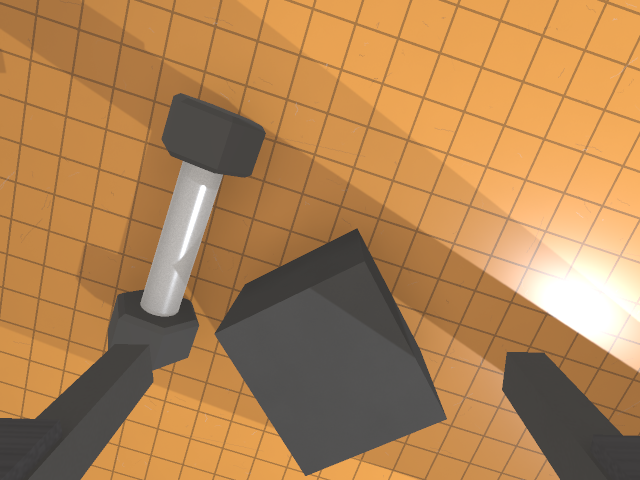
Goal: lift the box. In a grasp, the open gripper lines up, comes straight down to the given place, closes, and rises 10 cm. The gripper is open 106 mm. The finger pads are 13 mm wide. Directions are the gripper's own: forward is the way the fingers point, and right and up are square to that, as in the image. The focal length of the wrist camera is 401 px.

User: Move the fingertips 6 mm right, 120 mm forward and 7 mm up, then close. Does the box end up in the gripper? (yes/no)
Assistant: no
